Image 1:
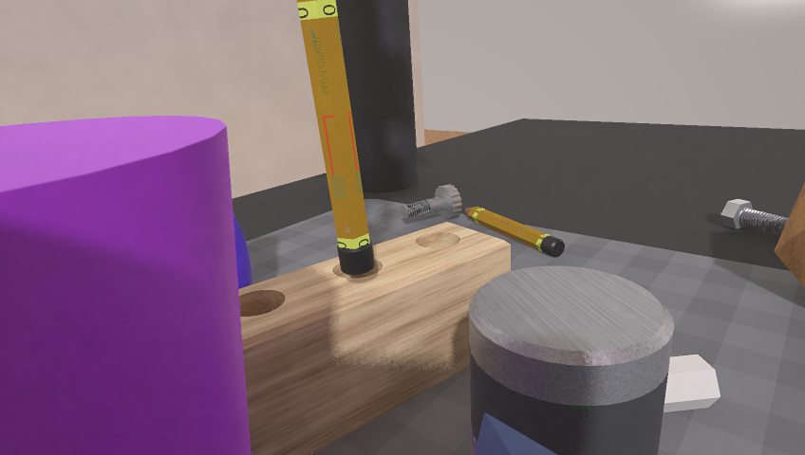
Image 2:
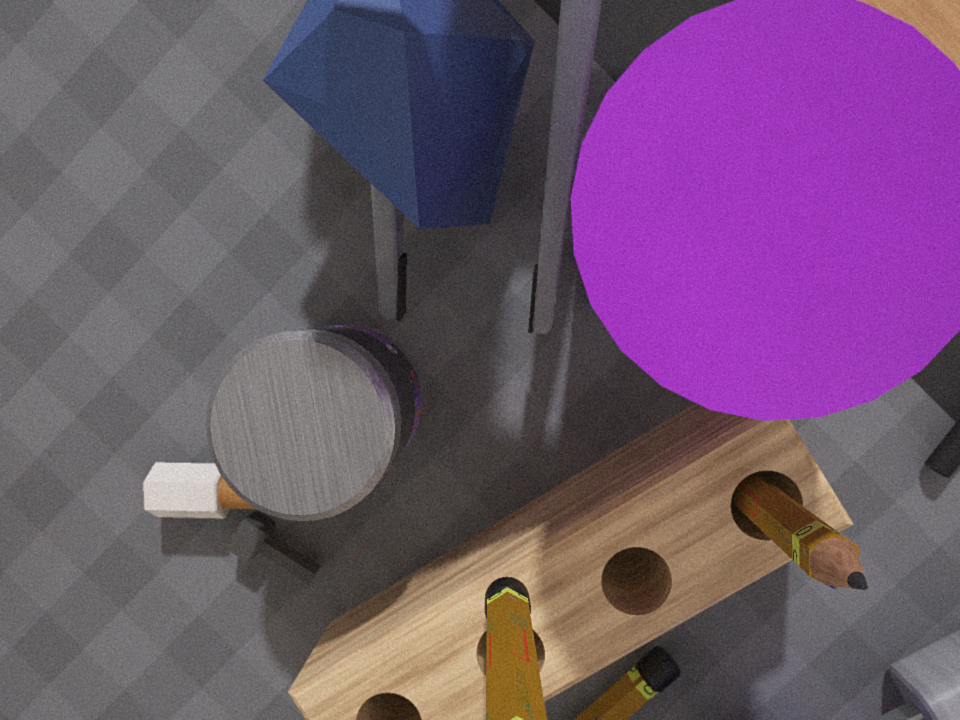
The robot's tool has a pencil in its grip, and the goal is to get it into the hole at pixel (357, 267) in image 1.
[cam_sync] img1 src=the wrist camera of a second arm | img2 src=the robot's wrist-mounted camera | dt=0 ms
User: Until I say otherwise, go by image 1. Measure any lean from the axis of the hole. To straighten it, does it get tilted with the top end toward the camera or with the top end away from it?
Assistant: Top away
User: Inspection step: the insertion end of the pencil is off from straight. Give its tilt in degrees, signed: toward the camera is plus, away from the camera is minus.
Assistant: -4°
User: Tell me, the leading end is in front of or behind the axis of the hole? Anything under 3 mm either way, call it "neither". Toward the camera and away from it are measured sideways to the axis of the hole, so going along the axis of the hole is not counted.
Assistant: In front
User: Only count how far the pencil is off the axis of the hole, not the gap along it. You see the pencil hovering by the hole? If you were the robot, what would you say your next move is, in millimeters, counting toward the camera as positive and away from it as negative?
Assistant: -17 mm
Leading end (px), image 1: [358, 269]
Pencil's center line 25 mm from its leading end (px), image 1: [346, 192]
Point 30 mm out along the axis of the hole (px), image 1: [349, 183]
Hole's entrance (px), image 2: [510, 654]
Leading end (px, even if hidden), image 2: [506, 597]
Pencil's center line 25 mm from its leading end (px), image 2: [509, 635]
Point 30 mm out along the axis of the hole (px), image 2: [508, 719]
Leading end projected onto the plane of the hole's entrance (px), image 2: [507, 587]
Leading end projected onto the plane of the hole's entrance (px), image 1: [360, 289]
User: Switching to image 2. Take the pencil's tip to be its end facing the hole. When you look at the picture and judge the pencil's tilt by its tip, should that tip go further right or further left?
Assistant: The tip should go further right.
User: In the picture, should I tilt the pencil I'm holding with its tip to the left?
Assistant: No
